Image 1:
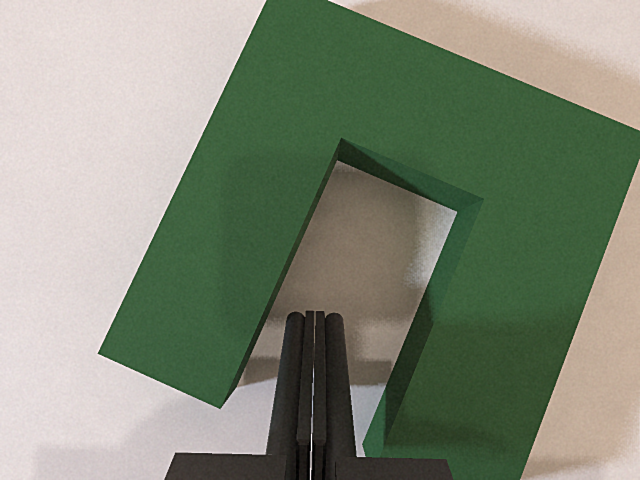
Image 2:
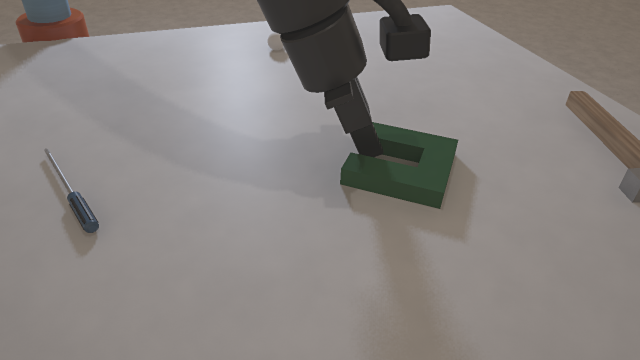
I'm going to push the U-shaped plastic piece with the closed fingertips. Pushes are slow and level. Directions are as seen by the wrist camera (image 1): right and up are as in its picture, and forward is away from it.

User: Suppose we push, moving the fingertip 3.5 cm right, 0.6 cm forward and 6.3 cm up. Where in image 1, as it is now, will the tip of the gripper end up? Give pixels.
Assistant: (458, 89)

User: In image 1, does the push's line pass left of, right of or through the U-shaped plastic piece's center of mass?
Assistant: Through it

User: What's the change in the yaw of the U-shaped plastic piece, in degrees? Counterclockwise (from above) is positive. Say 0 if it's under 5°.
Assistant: 0

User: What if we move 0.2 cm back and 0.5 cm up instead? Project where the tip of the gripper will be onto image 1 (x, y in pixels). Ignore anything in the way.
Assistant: (313, 331)

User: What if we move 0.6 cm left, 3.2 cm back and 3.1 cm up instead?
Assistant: (273, 210)

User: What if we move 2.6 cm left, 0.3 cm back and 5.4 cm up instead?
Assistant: (199, 112)
